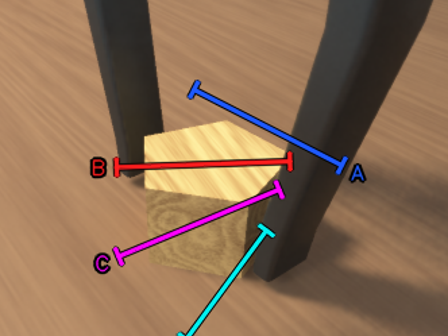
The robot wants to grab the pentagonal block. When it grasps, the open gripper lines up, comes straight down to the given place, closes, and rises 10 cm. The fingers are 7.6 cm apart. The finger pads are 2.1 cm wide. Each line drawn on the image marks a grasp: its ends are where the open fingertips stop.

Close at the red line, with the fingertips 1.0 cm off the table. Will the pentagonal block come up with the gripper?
No
